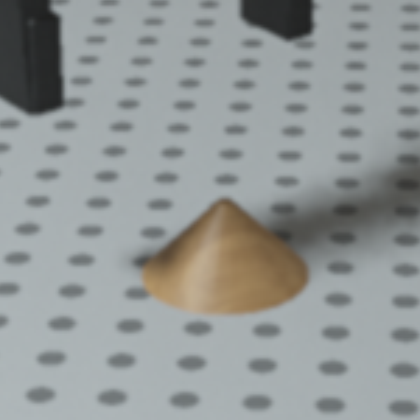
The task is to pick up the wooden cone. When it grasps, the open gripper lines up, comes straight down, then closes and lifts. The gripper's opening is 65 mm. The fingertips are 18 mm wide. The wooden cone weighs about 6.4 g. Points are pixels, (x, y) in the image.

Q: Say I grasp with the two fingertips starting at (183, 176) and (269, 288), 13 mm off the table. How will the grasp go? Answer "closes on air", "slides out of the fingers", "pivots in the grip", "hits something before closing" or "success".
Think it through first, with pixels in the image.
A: Way in: clear.
The fingers overlap it by 8 mm from their tips.
They meet a corner or a slope.
That's too steep for friction to hold.
Answer: slides out of the fingers
